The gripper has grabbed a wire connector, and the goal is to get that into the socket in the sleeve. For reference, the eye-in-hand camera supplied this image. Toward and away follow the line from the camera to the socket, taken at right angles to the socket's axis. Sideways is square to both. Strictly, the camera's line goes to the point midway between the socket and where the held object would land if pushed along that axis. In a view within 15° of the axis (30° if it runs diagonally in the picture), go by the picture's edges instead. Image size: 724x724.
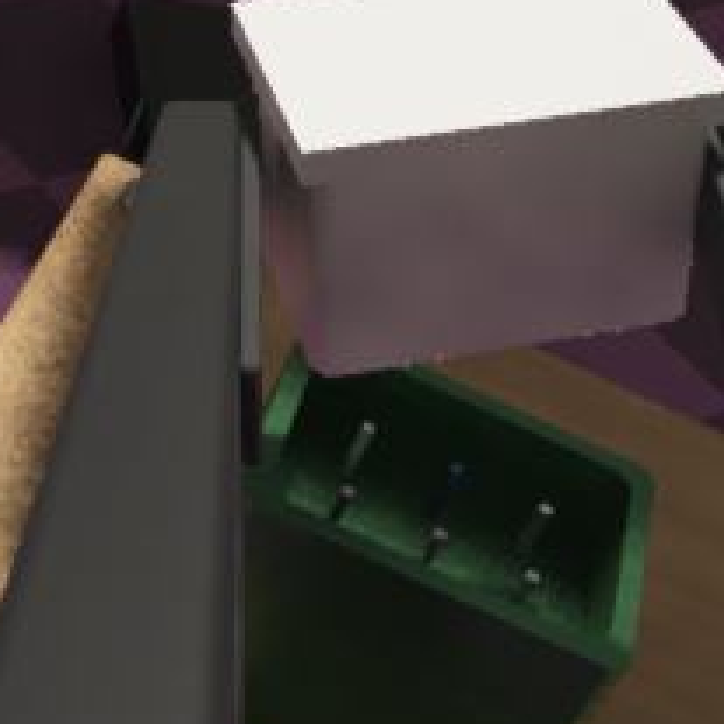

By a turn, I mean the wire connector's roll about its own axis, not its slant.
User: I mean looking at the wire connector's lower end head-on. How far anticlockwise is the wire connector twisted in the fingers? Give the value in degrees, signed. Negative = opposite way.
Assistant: -13
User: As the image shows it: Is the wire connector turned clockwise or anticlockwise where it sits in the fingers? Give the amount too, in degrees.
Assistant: anticlockwise, 13°
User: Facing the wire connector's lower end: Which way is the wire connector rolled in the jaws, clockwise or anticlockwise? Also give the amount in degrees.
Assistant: clockwise, 13°
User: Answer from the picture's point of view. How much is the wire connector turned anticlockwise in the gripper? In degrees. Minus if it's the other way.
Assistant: 13
